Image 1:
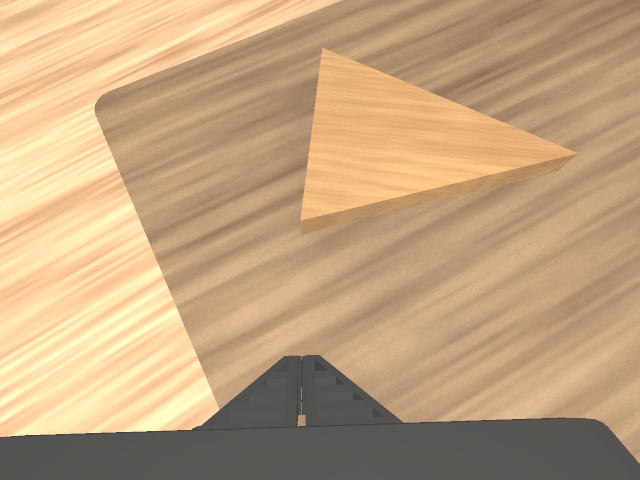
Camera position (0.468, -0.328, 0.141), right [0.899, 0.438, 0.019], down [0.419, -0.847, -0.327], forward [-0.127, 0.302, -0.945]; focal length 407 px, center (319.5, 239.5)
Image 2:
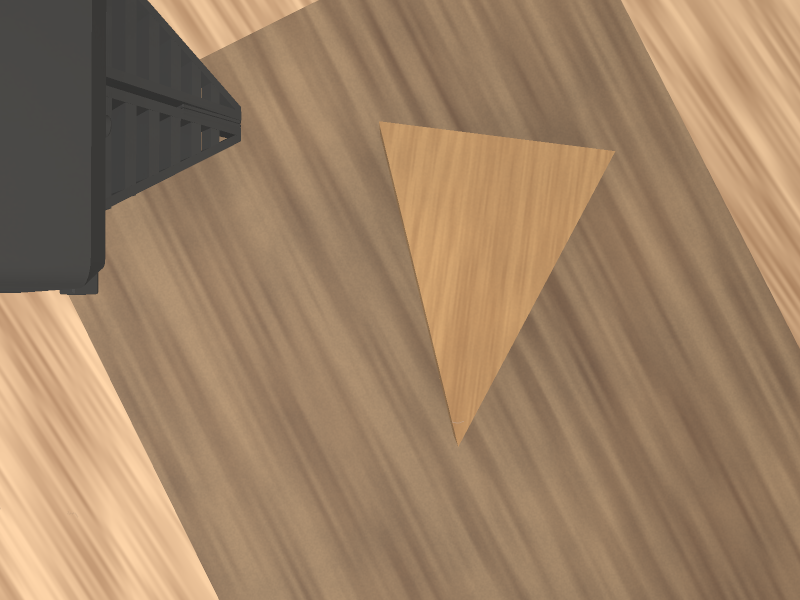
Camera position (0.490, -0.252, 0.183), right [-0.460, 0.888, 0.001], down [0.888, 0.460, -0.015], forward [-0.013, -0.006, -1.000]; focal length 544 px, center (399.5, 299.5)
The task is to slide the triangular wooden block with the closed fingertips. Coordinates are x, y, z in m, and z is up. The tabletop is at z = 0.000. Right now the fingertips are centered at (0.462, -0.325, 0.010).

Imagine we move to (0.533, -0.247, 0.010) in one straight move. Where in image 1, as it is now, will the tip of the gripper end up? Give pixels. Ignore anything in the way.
(587, 244)

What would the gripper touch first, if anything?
Nothing
